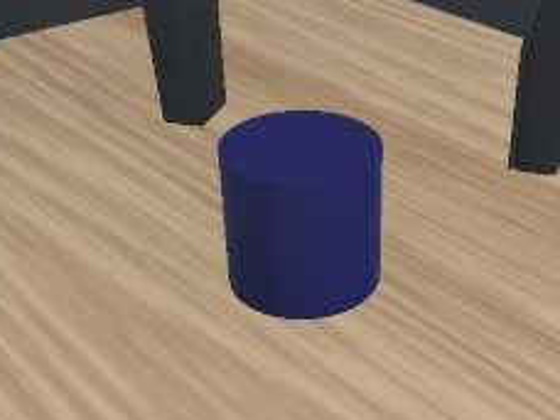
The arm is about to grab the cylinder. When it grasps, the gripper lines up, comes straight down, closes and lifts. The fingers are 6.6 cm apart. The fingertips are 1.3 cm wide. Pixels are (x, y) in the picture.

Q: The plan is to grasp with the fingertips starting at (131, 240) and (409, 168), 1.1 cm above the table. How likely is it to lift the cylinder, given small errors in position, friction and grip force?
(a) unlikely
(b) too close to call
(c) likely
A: b
